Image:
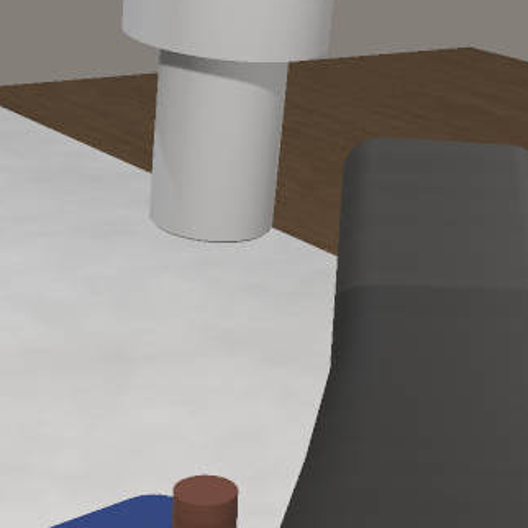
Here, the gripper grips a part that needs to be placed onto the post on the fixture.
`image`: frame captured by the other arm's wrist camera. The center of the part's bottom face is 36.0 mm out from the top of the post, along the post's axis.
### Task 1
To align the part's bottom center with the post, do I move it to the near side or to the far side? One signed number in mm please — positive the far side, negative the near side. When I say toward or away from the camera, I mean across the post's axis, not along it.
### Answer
-0.1
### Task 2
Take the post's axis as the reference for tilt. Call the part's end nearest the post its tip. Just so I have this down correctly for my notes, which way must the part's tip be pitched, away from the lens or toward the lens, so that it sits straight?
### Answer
Toward
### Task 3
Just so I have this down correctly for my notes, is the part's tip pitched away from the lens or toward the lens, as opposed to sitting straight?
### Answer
Away
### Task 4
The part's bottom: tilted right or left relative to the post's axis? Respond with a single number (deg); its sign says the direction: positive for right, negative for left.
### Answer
-3
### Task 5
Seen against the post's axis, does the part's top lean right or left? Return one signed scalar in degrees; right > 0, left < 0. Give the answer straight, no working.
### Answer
3
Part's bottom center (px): (211, 221)
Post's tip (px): (205, 489)
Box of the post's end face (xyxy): [172, 475, 238, 505]
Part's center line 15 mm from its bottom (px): (220, 99)
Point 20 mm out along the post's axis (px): (209, 345)
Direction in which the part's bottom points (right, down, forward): [-0.13, 0.92, 0.38]
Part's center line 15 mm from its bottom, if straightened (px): (214, 98)
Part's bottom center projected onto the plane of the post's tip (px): (204, 489)
